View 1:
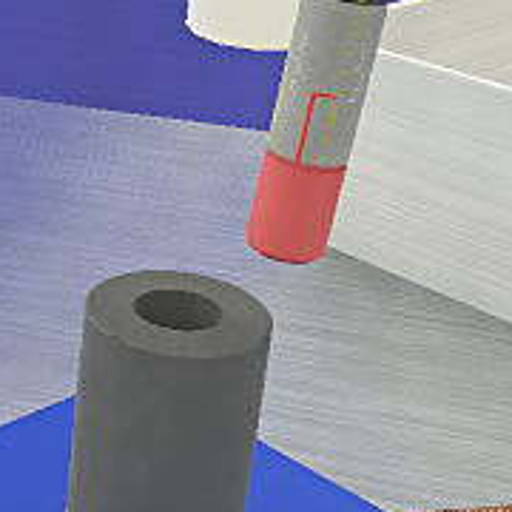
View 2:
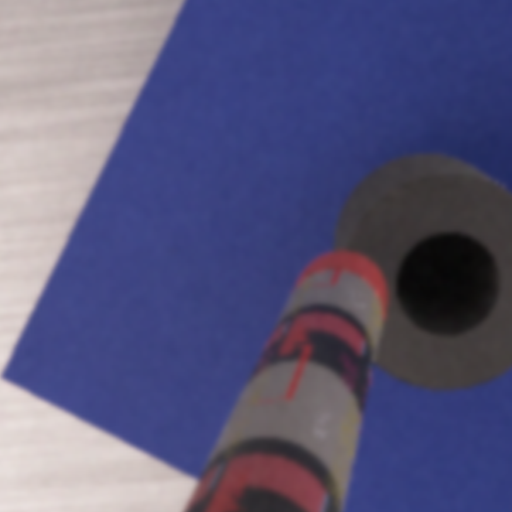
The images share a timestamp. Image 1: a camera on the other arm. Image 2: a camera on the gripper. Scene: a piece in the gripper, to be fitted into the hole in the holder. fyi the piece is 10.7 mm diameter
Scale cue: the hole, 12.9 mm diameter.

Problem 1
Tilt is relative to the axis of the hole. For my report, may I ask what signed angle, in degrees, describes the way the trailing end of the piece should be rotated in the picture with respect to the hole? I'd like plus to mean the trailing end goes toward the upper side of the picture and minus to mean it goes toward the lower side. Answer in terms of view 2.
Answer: +3°
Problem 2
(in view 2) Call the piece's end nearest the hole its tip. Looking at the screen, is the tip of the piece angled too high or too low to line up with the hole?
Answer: Too high
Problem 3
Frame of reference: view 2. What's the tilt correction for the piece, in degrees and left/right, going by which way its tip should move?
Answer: 5° left
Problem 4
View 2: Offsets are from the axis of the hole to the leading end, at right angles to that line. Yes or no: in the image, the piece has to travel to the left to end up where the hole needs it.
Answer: No
